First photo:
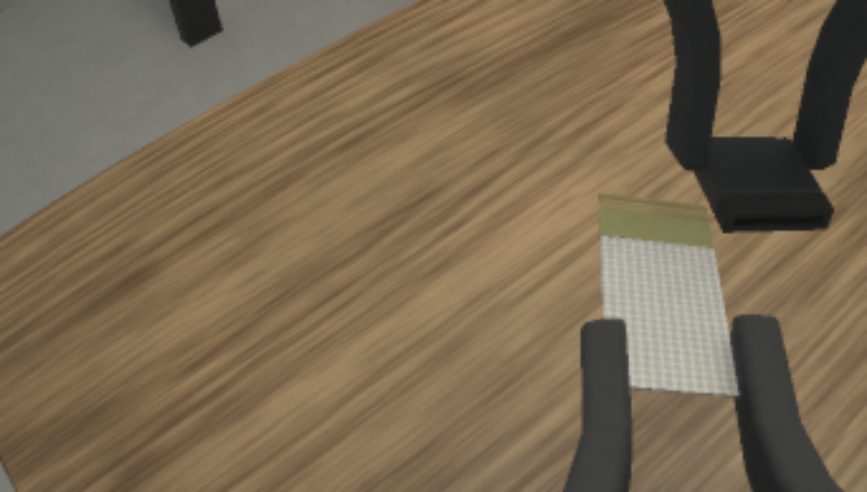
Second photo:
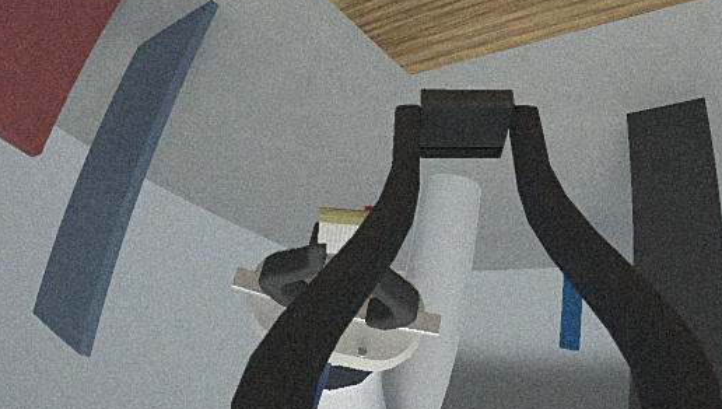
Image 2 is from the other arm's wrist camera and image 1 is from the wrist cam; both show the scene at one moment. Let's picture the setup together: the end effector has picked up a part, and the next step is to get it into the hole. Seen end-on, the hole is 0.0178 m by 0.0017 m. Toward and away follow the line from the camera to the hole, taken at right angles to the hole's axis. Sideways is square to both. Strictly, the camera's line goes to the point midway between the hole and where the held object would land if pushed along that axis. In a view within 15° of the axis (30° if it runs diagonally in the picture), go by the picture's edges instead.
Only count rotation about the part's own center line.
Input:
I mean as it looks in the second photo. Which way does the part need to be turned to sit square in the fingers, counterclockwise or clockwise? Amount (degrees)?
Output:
Clockwise, 10 deg
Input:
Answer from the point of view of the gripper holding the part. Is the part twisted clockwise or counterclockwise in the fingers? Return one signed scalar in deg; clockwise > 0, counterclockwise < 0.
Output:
10
